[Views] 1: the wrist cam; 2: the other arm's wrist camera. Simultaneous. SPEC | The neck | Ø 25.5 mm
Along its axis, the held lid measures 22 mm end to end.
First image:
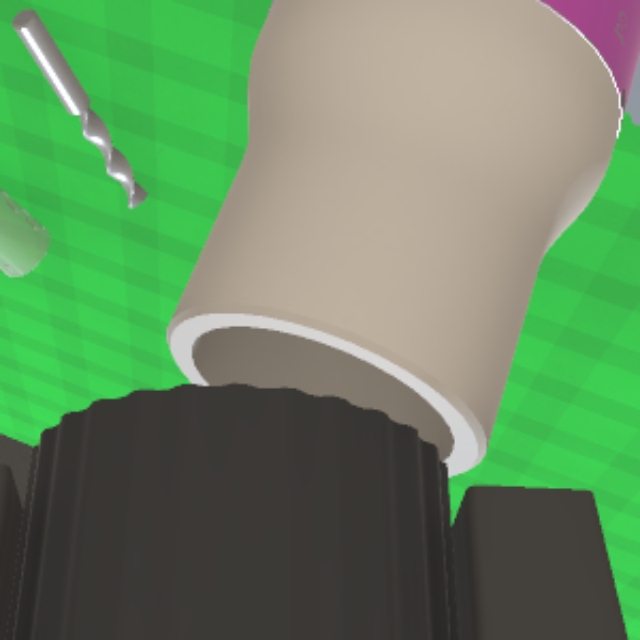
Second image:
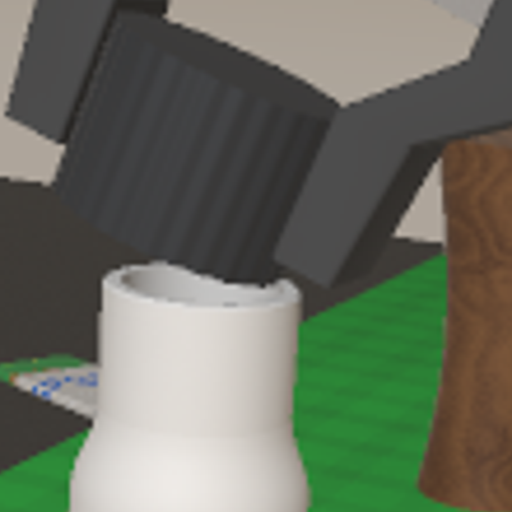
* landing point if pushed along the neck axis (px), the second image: [166, 282]

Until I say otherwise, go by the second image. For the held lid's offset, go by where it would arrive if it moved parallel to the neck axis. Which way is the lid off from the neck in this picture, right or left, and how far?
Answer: Left, 5 mm
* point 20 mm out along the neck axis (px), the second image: [211, 125]

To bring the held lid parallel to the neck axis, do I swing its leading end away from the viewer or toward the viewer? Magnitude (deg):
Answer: 4 deg toward
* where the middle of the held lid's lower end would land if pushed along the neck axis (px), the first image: [269, 395]
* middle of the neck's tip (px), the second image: [202, 283]
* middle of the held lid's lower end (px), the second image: [168, 229]
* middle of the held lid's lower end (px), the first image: [238, 476]

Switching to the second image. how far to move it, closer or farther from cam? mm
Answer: farther, 1 mm
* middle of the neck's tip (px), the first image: [319, 400]
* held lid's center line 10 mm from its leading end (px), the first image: [233, 613]
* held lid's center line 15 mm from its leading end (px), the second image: [214, 120]
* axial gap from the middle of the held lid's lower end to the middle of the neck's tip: 7 mm

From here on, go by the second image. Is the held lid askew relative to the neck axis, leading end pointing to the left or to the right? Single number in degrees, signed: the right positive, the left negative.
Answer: -19

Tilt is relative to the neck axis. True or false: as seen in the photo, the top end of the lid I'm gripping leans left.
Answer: False

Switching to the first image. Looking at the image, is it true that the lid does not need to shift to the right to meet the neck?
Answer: No

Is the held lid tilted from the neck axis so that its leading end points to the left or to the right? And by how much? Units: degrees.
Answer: 19 deg left

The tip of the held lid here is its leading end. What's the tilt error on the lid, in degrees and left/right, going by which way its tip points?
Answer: 19° left
